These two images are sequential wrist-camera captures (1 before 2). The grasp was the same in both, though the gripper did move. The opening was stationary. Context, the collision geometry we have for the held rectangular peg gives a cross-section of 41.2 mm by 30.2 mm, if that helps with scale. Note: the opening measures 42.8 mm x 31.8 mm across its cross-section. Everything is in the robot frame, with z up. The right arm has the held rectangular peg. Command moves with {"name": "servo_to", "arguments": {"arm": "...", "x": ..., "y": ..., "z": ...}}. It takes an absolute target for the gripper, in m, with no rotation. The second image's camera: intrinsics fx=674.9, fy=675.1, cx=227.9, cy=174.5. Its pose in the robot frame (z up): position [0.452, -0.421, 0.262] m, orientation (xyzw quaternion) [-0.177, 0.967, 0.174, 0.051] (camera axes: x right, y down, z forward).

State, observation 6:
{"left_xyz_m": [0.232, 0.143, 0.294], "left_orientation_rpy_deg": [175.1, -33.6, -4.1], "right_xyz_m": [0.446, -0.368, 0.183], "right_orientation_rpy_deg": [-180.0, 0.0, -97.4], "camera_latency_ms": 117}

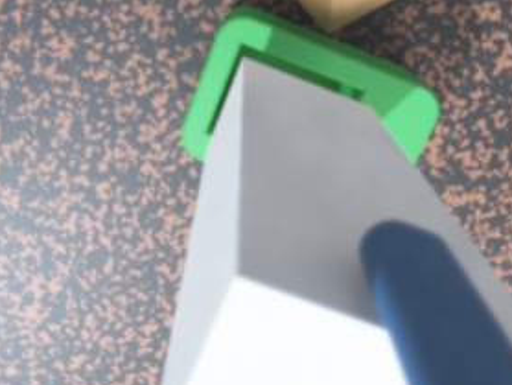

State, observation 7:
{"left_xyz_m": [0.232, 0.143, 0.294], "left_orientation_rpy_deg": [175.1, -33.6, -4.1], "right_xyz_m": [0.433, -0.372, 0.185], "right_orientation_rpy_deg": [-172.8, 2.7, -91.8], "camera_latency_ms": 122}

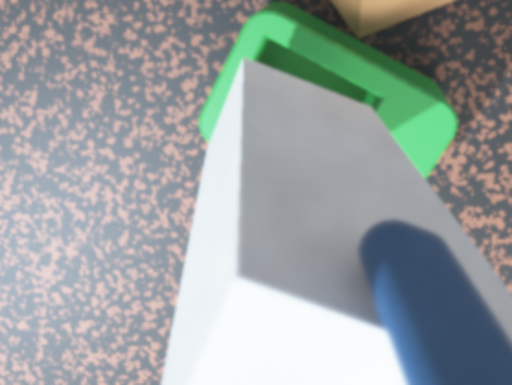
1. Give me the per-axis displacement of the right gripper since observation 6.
[-0.013, -0.004, 0.002]
